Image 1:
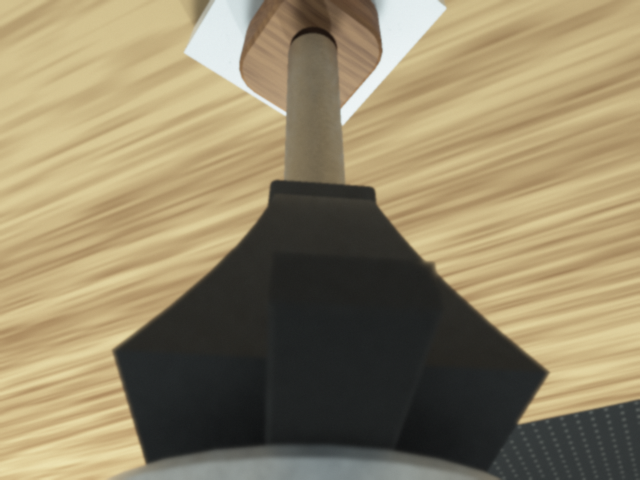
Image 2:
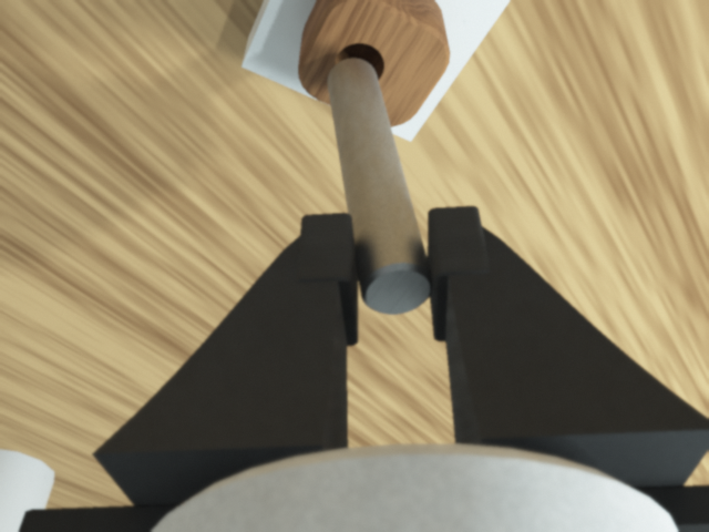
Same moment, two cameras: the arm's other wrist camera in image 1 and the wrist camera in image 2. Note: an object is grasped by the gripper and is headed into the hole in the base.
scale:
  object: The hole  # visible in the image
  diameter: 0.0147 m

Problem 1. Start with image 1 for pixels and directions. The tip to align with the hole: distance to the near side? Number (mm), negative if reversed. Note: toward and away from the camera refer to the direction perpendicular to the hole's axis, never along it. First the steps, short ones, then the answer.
Image 1: tip at [312, 53], hole at [313, 50]
Image 2: tip at [352, 80], hole at [359, 66]
Let g be the gap along the axis, d the offset away from image 1's camera, and s the offset to the right in image 1
s ≈ -0.2 mm
In image 1 it looks 1.1 mm out along the axis: 0.44 g + 0.9 d = 1.1
In image 2 it looks 3.8 mm out along the axis: 0.5 g - 0.08 d - 0.86 s = 3.8
Solving: g = 6.9 mm, d = -2.2 mm
So: -2.2
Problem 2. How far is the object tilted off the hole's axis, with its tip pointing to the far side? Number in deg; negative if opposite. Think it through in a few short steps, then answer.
Tip at [312, 53]
50 mm back along its center line: [314, 173]
If it were straight, that would be at [307, 154]
The difference has a component of 20.0 px to the far side
At about 3.45 px/mm, that's 20.0 / 3.45 = 5.8 mm
Its tail end leans asin(5.8 / 50) = 7° that way, so its tip points to the near side
So: -7
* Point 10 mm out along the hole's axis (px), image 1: [312, 65]
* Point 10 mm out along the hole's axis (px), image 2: [359, 84]
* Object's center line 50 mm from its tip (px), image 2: [374, 185]
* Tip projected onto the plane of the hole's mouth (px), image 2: [352, 67]
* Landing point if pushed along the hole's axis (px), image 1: [313, 43]
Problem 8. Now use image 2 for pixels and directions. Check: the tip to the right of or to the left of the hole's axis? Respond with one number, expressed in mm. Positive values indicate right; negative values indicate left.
-2.2
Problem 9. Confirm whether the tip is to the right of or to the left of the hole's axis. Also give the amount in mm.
Left, 2.2 mm
